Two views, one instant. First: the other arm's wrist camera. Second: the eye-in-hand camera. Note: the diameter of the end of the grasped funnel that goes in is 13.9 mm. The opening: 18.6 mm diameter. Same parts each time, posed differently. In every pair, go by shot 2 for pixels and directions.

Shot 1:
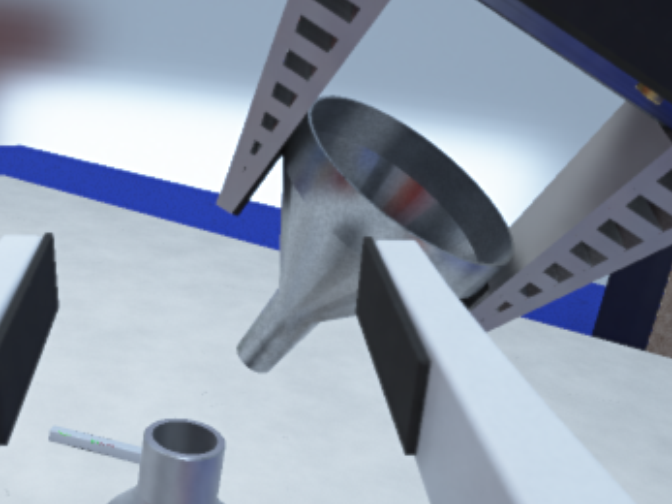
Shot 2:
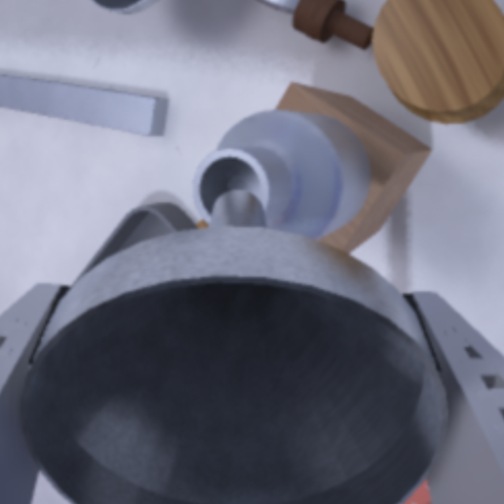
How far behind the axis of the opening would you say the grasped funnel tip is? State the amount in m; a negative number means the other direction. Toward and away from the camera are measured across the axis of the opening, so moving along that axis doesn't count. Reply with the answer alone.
-0.014
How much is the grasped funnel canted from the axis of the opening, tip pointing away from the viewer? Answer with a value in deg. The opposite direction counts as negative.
18.4
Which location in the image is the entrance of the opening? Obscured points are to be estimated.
(229, 190)

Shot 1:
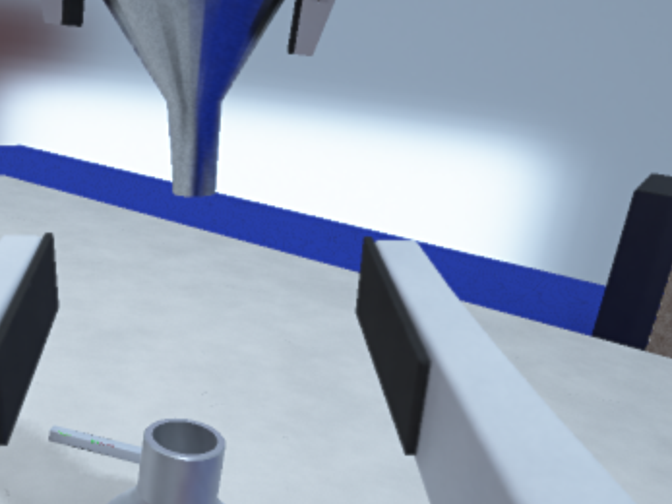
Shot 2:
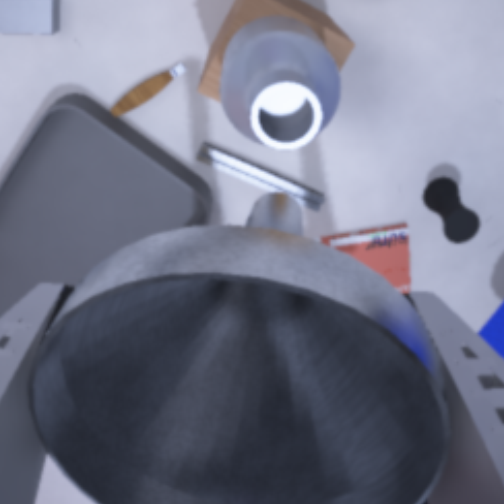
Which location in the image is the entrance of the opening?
(286, 116)

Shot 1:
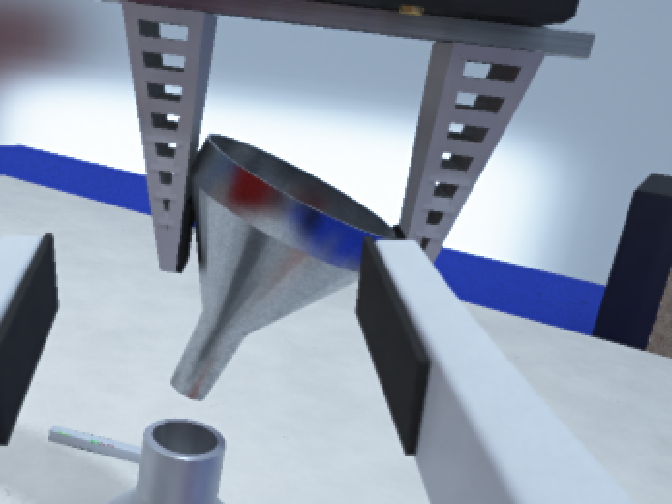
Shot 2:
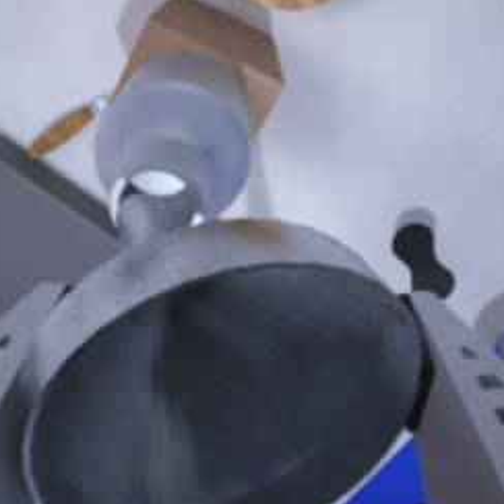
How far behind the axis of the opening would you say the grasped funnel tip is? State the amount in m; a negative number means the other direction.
-0.004
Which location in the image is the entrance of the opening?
(156, 207)

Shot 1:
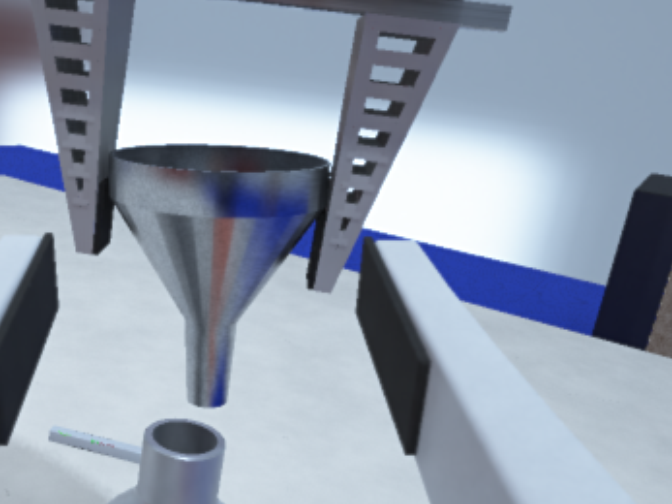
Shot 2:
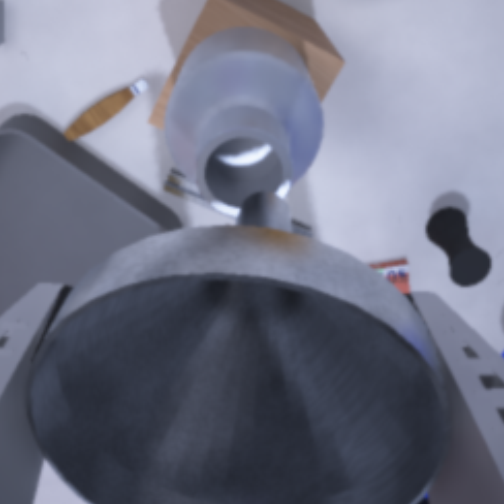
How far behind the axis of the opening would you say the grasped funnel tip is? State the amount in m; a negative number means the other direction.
0.003
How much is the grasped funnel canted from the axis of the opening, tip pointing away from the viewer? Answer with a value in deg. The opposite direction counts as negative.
0.5
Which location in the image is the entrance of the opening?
(243, 174)

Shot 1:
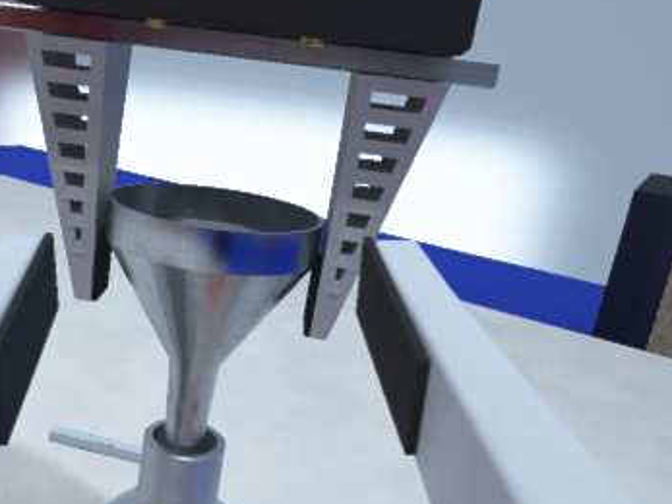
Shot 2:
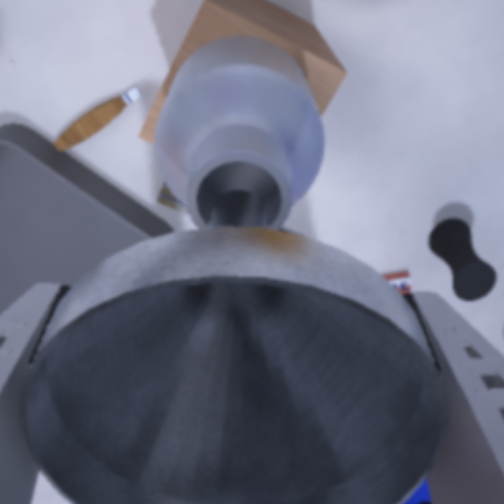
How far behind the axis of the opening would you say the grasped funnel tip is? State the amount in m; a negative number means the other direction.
0.002
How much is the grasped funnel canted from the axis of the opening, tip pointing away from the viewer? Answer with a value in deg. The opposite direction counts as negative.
0.0
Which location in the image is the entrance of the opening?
(238, 200)

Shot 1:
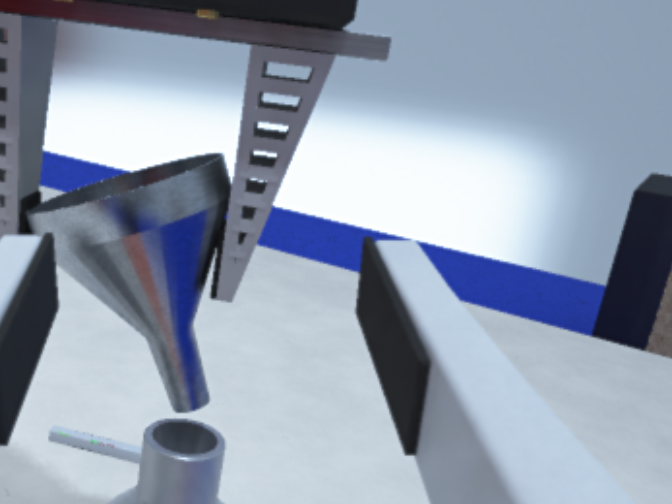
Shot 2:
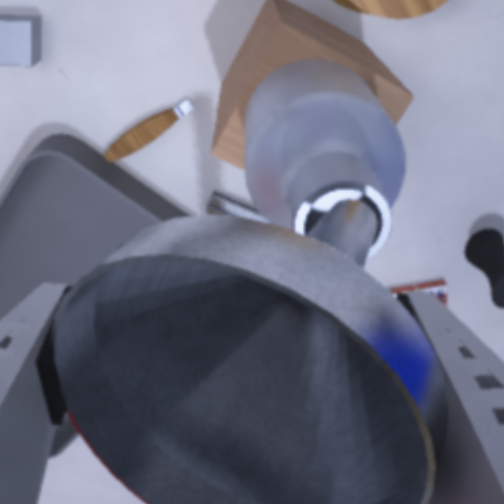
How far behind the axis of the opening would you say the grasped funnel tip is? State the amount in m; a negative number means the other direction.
-0.005
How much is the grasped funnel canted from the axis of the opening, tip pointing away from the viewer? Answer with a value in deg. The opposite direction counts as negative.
8.9
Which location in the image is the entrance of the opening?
(343, 226)
